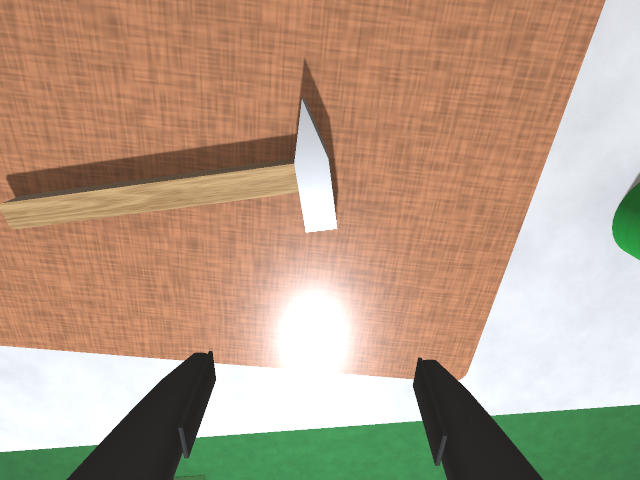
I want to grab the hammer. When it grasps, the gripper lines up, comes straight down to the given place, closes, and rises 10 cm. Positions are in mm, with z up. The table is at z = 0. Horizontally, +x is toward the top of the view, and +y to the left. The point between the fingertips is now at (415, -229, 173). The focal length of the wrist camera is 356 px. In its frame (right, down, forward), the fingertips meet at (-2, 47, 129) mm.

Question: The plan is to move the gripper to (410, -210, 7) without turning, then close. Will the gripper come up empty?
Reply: No.
